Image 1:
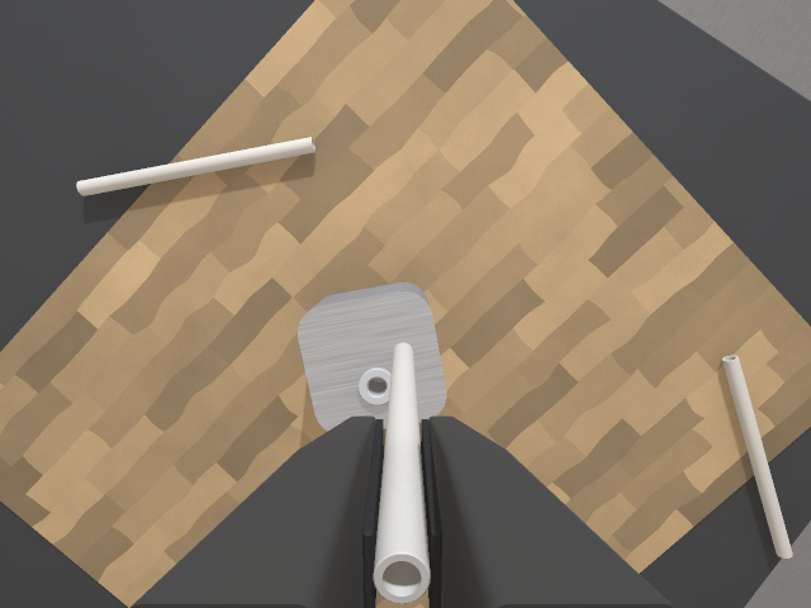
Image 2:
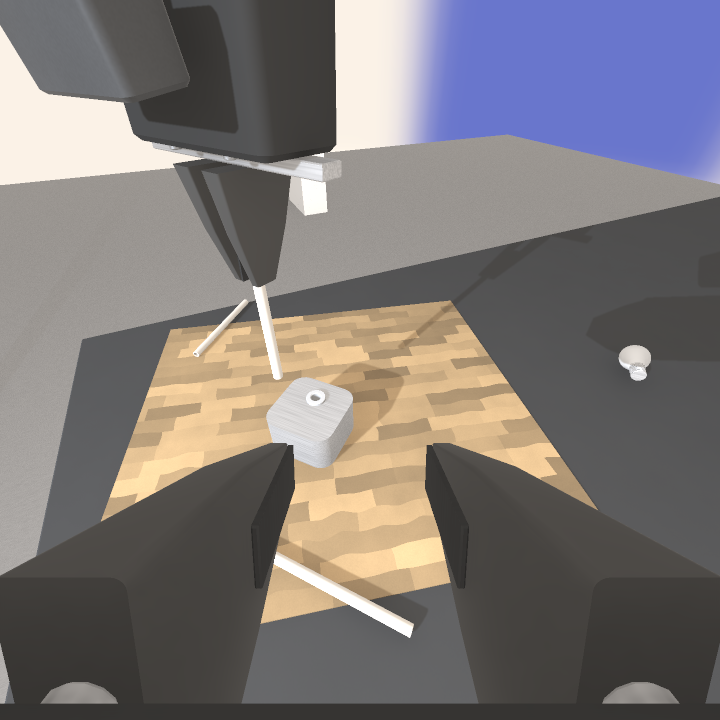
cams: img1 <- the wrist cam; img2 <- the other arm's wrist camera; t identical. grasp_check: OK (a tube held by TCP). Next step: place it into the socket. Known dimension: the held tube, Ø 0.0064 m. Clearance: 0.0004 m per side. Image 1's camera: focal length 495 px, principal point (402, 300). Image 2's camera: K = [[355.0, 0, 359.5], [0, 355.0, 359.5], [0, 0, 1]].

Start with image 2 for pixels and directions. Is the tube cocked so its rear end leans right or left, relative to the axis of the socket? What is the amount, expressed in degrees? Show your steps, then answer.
Tip at (278, 376)
50 mm back along its center line: (264, 313)
If it were straight, that would be at (264, 313)
The difference has a component of 0.0 px right
At about 1.79 px/mm, that's 0.0 / 1.79 = 0.0 mm
Its rear end leans asin(0.0 / 50) = 0° that way
=> 0°
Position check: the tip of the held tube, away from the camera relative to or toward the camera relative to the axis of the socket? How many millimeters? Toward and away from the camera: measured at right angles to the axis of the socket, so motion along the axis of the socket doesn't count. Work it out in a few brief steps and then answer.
Image 2: tip at (278, 376), socket at (315, 396)
Image 1: tip at (403, 352), socket at (377, 387)
Let g be the gap along the axis, d the offset away from image 2's camera, and s the offset to the right in image 2
s ≈ -23.5 mm
In image 2 it looks 16.8 mm out along the axis: 0.69 g + 0.73 d + 0.05 s = 16.8
In image 1 it looks 6.3 mm across the axis (right is positive): 0.85 d - 0.52 s = 6.3
Solving: g = 33.4 mm, d = -7.0 mm
=> toward, 7.0 mm
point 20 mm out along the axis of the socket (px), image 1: (373, 405)
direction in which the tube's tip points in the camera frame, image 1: [0.00, -0.14, 0.99]
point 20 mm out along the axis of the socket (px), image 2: (313, 377)
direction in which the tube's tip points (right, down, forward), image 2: [0.00, 0.75, 0.66]
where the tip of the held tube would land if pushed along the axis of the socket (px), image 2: (285, 409)
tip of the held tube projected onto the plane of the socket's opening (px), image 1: (403, 330)
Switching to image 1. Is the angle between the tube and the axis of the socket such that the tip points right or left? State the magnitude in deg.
0°
